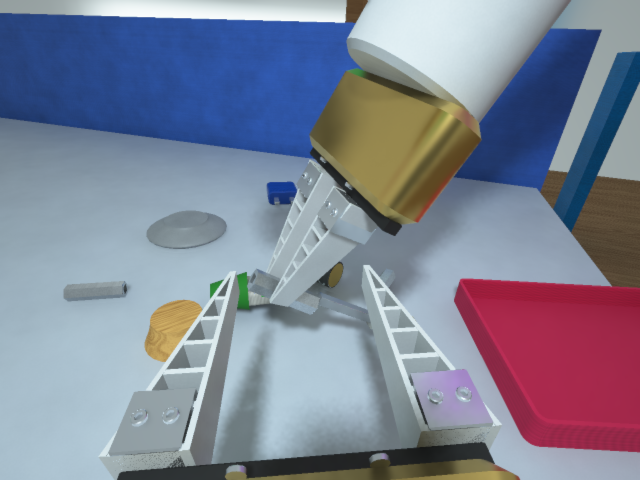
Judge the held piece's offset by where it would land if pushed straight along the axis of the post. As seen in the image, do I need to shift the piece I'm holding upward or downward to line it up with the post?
upward
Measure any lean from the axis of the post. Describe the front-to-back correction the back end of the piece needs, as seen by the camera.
Leaning toward the camera
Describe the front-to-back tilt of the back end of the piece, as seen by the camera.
Leaning away from the camera
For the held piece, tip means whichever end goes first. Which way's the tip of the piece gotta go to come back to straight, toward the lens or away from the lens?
Away
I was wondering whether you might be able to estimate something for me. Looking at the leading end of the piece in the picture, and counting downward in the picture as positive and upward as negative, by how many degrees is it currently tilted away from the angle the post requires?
+3°
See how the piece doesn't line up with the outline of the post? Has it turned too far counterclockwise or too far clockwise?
counterclockwise
